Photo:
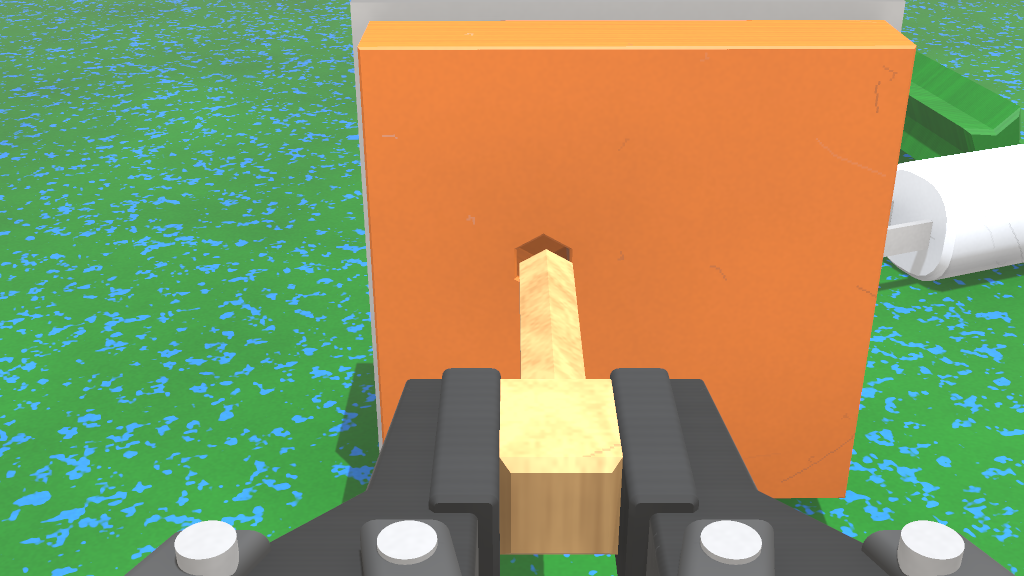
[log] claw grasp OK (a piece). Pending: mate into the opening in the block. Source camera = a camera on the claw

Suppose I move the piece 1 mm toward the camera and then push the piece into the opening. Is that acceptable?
No. That move goes the wrong way. Shift the piece 1 mm away from the camera. Then push it straight in.
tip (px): [545, 276]
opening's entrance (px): [543, 264]
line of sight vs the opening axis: 25.3°
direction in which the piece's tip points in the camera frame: [0.00, -0.45, 0.90]
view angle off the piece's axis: 25.9°
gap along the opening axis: 5 mm
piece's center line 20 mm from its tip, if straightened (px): [550, 356]
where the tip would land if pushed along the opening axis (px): [544, 260]
